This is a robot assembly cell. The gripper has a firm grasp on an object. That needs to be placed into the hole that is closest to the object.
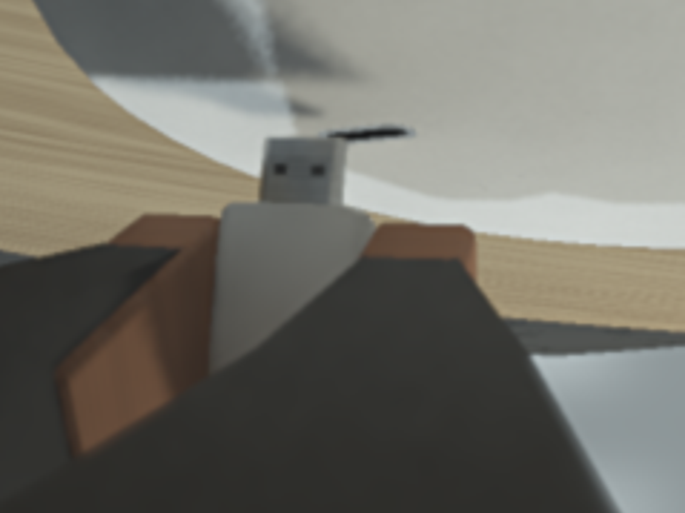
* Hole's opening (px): (366, 134)
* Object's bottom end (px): (305, 139)
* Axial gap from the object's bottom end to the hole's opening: 1.9 mm
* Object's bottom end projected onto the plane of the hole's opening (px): (307, 120)
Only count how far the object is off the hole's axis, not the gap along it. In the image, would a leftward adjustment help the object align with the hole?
No
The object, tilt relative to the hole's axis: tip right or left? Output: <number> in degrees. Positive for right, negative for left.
0
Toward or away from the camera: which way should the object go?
Away from the camera
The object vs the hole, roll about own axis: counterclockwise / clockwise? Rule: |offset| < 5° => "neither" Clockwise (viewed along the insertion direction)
Clockwise
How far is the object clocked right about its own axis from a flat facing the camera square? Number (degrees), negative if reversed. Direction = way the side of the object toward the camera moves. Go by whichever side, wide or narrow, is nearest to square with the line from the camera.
-16
